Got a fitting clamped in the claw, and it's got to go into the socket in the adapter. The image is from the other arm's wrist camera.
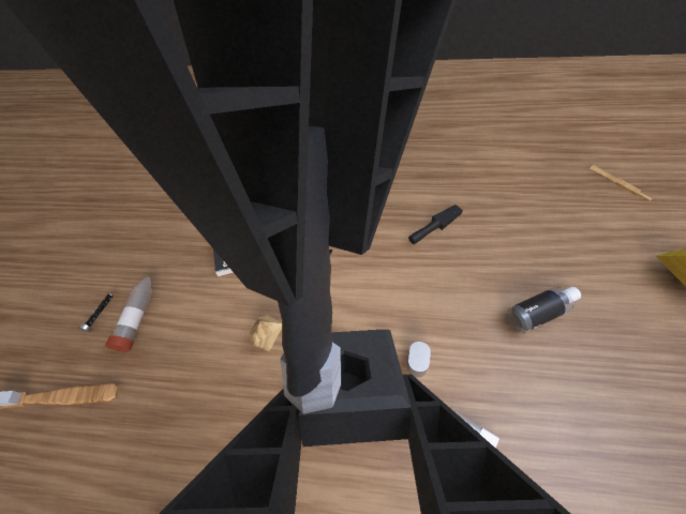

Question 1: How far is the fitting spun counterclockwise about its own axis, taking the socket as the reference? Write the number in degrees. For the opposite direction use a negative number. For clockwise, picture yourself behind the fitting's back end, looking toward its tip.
-18

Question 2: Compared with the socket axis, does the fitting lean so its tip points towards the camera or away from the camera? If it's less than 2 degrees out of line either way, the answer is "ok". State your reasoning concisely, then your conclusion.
Tip at (313, 392)
30 mm back along its center line: (306, 284)
If it were straight, that would be at (302, 285)
The difference has a component of 0.1 px away from the camera
At about 2.56 px/mm, that's 0.1 / 2.56 = 0.0 mm
Its back end leans asin(0.0 / 30) = 0° that way
=> ok

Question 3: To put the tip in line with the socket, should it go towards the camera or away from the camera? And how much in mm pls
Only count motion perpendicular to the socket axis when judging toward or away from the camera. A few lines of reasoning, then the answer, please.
Tip at (313, 392), socket at (345, 369)
Gap along the axis ≈ 14.3 mm
Pushed straight in, it lands at (317, 432)
Its miss has a component of 59.3 px towards the camera
Scale that way ≈ 2.8 px/mm
Offset = 59.3 / 2.8 = 21.2 mm
=> away, 21.2 mm

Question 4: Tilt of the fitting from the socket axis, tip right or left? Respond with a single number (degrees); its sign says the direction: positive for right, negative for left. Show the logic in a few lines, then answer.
Tip at (313, 392)
30 mm back along its center line: (306, 284)
If it were straight, that would be at (302, 285)
The difference has a component of 3.2 px right
At about 4.96 px/mm, that's 3.2 / 4.96 = 0.6 mm
Its back end leans asin(0.6 / 30) = 1° that way, so its tip points left
=> -1
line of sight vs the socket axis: 46 degrees
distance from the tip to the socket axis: 23.0 mm
